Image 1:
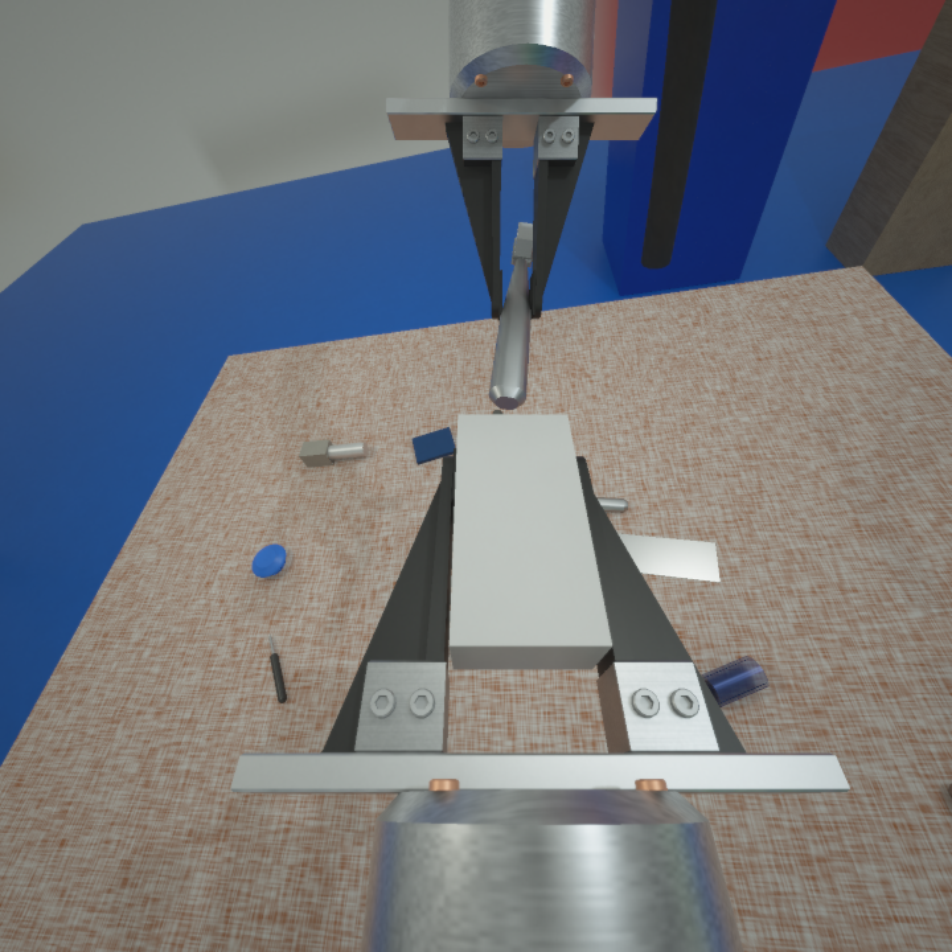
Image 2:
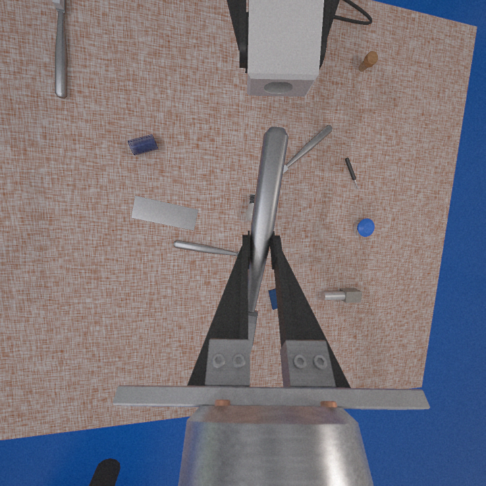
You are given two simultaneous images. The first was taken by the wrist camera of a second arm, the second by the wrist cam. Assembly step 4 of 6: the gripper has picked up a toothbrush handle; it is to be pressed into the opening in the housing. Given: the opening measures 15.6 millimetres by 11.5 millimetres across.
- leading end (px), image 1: (506, 403)
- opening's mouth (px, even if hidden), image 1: (513, 431)
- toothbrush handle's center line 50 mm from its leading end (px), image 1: (514, 328)
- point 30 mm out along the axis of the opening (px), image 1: (508, 375)
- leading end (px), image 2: (277, 128)
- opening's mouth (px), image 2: (278, 88)
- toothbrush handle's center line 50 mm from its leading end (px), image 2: (264, 215)
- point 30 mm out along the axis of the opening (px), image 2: (275, 147)
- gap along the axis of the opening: 19.0 mm
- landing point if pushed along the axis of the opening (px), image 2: (278, 92)
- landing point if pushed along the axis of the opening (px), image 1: (509, 440)
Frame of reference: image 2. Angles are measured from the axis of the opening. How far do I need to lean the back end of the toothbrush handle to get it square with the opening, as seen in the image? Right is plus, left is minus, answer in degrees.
7°
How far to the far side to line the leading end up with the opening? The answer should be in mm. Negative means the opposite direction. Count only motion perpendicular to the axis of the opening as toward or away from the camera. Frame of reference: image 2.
-4.4
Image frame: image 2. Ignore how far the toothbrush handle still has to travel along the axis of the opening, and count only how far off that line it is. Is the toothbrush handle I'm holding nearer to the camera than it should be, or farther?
It's farther than it should be.
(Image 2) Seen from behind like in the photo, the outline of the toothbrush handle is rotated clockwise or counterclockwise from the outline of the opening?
counterclockwise
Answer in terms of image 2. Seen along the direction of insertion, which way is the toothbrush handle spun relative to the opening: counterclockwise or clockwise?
It's spun counterclockwise.
